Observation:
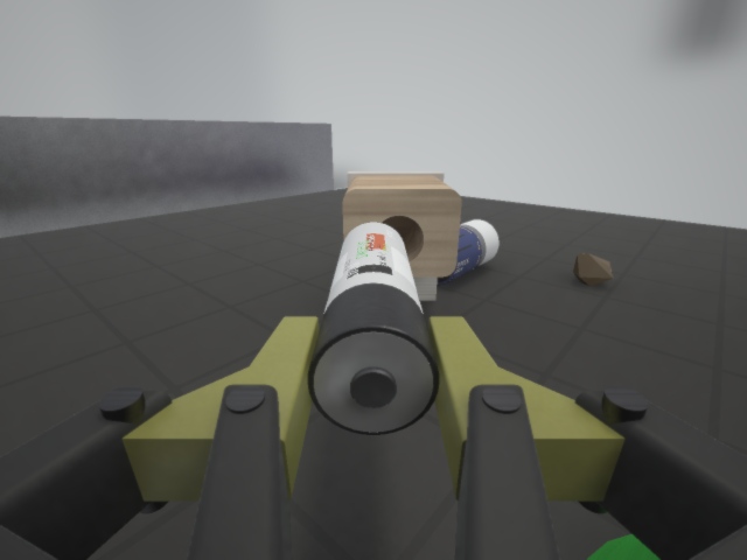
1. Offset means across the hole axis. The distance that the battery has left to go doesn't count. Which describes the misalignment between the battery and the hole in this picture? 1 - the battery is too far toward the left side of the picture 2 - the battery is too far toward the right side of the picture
1
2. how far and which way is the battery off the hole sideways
10.7 mm left
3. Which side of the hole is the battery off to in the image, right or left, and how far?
Left, 10.7 mm
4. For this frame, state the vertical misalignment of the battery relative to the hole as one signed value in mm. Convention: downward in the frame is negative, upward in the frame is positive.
+5.5 mm
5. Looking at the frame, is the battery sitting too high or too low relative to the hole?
Too high
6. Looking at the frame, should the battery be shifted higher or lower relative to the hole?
Lower
